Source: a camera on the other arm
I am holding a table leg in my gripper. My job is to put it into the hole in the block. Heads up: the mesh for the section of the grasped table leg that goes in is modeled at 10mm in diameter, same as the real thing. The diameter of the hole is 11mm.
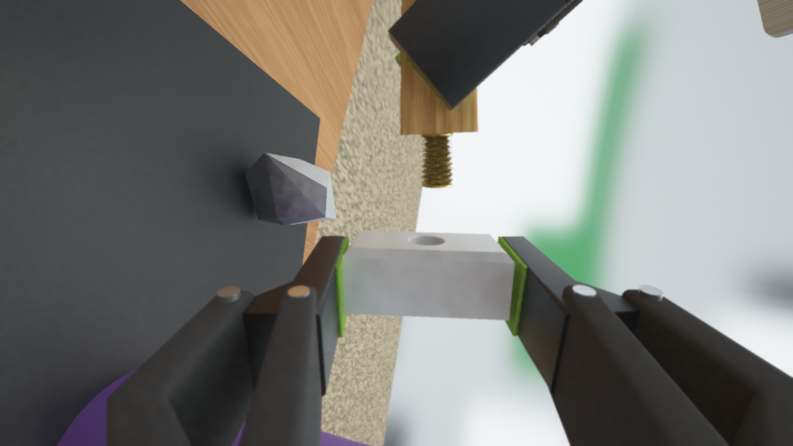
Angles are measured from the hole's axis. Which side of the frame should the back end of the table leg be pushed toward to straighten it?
Right
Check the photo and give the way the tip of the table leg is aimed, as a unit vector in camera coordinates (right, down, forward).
[0.04, 0.97, 0.25]
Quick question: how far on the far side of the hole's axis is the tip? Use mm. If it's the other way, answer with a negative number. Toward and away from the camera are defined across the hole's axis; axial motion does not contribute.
-1.0
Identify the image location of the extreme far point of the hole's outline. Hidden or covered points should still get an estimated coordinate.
(427, 235)
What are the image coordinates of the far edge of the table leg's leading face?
(437, 183)
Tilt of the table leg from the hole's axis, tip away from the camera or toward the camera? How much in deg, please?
away, 2°
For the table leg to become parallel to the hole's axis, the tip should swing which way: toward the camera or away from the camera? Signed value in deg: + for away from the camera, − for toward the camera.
-2
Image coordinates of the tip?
(437, 186)
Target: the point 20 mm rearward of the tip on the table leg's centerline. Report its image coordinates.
(436, 117)
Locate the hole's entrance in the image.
(426, 240)
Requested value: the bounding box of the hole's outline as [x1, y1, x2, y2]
[409, 235, 444, 245]
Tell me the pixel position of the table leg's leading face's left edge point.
(421, 186)
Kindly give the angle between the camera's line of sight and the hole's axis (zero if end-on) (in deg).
74°
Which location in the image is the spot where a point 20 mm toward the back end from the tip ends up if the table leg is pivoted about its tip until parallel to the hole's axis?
(440, 117)
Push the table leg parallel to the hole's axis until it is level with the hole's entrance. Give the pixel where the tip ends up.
(434, 241)
